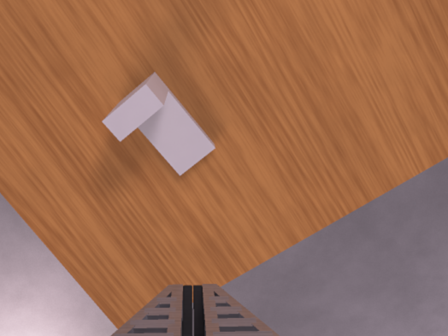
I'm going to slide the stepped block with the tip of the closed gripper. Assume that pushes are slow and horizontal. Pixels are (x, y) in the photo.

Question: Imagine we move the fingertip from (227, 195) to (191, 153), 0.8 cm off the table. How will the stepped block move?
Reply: It slides along with almost no turn.
